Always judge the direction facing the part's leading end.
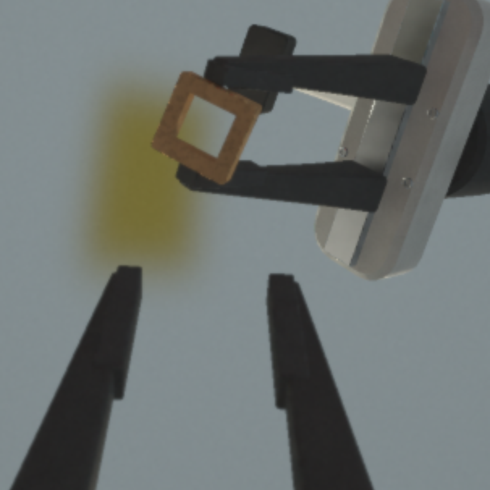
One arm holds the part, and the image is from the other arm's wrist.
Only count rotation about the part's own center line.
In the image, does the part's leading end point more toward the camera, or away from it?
Toward

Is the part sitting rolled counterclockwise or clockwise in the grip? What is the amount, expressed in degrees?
Clockwise, 7°
